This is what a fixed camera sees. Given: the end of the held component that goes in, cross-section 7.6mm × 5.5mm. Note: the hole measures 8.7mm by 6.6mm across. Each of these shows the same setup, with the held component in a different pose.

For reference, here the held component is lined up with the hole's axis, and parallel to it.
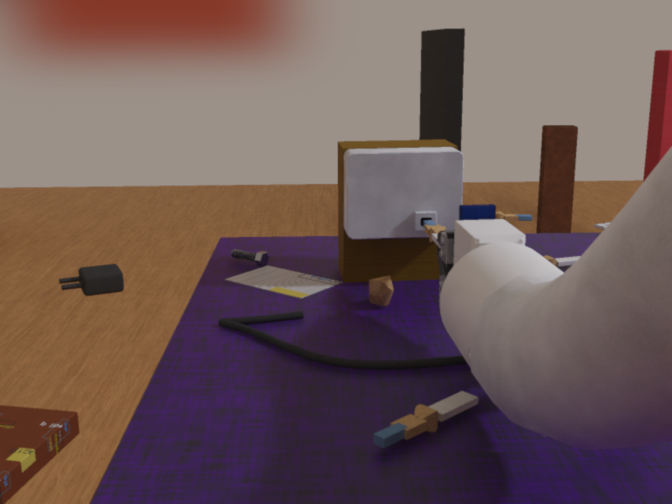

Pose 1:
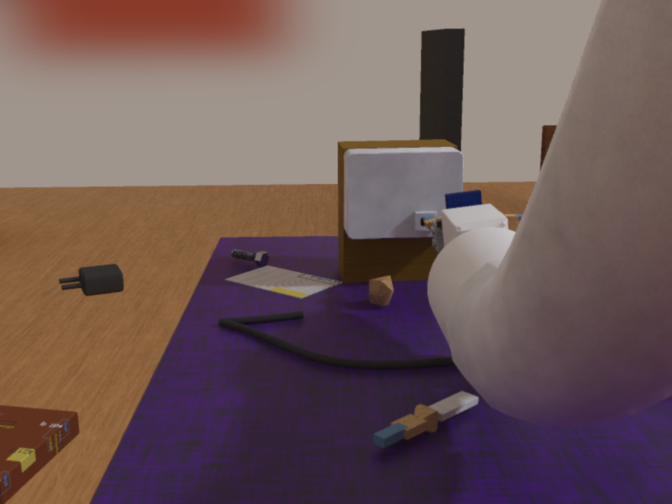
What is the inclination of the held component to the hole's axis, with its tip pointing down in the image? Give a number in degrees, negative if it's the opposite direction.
4
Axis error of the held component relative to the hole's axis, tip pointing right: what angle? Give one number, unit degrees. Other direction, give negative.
0
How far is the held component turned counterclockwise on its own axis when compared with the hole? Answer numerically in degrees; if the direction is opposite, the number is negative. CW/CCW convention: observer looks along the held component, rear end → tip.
17
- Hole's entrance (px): (426, 221)
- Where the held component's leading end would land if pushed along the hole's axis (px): (426, 217)

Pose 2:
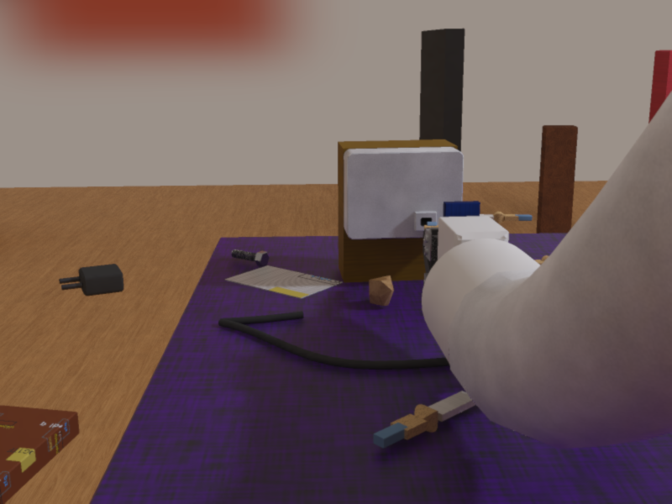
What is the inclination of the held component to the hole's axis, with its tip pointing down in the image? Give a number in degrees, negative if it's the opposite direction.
3
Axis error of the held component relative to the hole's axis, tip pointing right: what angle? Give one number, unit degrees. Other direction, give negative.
12
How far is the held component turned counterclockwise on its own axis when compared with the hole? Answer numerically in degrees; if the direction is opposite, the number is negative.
0
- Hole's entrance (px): (426, 221)
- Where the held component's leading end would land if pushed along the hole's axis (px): (428, 221)

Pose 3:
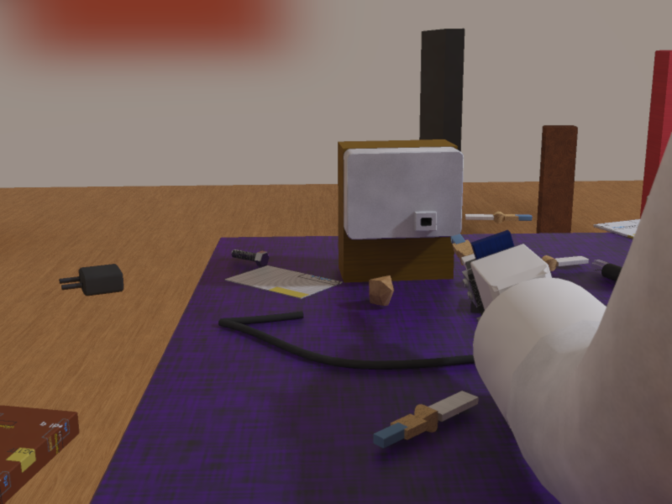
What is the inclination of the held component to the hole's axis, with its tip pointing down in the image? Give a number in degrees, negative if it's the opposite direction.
-4
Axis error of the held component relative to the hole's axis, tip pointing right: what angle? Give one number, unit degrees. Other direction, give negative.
1
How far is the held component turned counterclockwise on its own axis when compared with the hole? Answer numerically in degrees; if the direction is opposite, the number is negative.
15
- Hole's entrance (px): (426, 221)
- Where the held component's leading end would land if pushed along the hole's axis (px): (437, 219)

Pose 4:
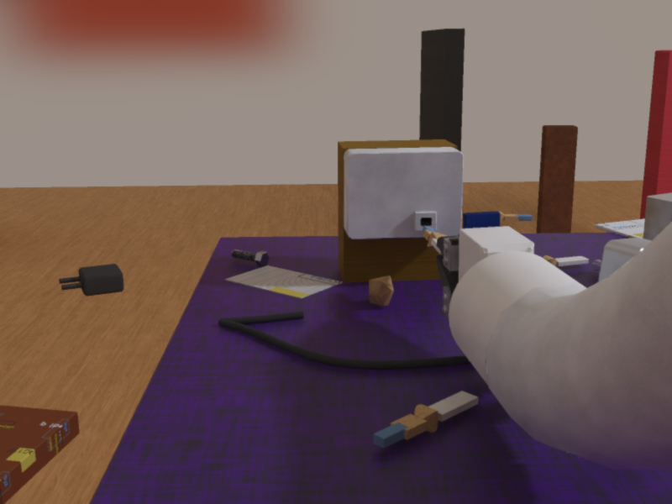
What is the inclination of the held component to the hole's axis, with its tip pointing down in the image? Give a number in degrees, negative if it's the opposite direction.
0
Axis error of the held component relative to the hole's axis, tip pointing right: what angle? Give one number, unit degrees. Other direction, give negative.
0
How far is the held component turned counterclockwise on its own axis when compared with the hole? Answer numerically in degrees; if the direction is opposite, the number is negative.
-17
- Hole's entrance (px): (426, 221)
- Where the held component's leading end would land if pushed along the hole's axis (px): (422, 224)

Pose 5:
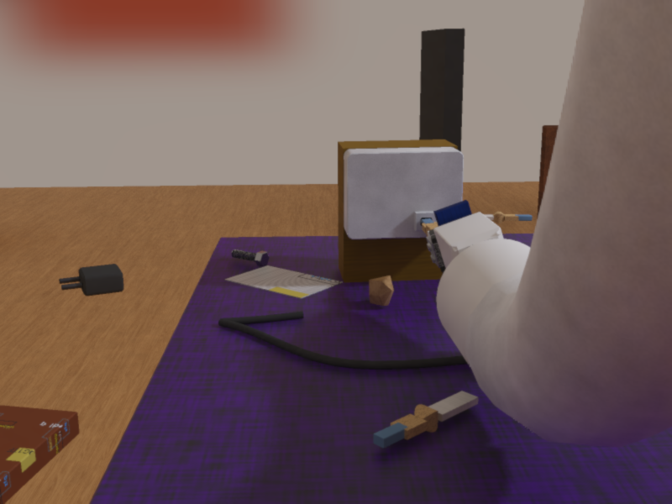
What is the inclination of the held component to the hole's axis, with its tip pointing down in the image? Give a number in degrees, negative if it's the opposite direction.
2
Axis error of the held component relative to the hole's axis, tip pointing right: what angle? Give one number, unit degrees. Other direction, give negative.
2
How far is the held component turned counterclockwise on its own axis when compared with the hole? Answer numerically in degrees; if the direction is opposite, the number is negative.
5
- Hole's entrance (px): (426, 221)
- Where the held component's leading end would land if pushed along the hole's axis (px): (426, 222)

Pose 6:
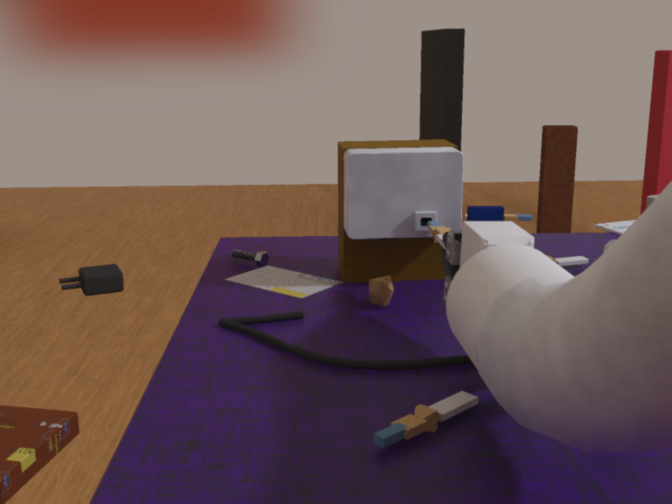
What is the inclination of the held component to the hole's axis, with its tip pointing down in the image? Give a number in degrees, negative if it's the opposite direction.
0
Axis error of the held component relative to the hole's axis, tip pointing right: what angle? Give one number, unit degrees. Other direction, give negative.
0
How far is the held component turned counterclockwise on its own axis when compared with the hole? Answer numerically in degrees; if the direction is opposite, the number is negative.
-2
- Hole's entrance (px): (426, 221)
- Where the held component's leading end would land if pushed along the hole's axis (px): (429, 221)

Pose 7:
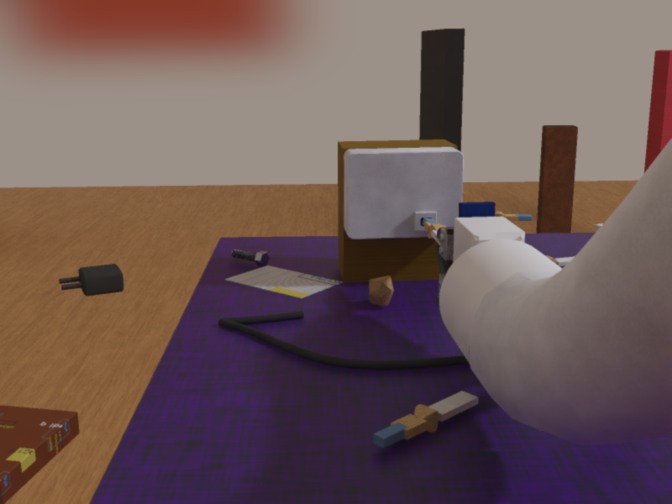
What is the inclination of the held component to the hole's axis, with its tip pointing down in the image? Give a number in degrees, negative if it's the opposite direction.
0
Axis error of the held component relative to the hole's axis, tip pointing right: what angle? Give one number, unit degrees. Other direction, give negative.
0
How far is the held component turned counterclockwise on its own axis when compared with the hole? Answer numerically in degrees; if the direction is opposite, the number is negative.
-10
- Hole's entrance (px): (426, 221)
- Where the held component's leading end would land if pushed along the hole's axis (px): (426, 220)
